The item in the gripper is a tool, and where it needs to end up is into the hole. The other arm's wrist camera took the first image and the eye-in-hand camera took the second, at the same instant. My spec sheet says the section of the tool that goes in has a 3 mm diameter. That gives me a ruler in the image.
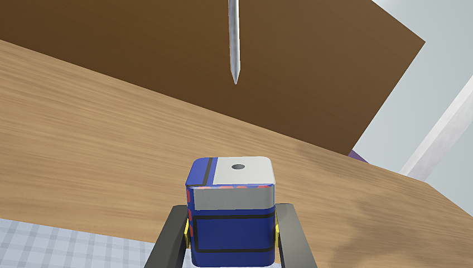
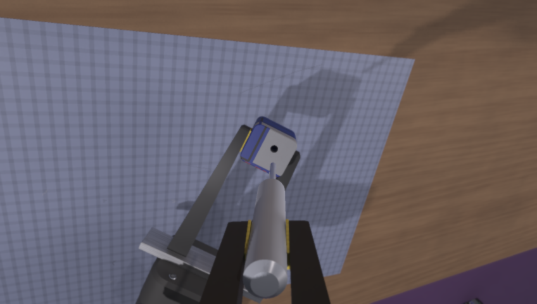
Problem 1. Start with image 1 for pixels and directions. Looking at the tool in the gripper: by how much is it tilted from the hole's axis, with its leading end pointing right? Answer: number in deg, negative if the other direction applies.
0
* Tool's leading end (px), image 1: [235, 84]
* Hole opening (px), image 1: [238, 166]
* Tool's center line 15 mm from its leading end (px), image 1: [234, 33]
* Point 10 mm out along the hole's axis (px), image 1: [237, 138]
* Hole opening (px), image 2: [274, 148]
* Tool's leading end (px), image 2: [273, 162]
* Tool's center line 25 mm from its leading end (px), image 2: [272, 179]
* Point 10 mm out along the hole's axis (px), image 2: [273, 153]
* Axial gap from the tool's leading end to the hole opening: 27.6 mm
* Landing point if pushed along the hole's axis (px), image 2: [274, 148]
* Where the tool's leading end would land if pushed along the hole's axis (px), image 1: [238, 166]
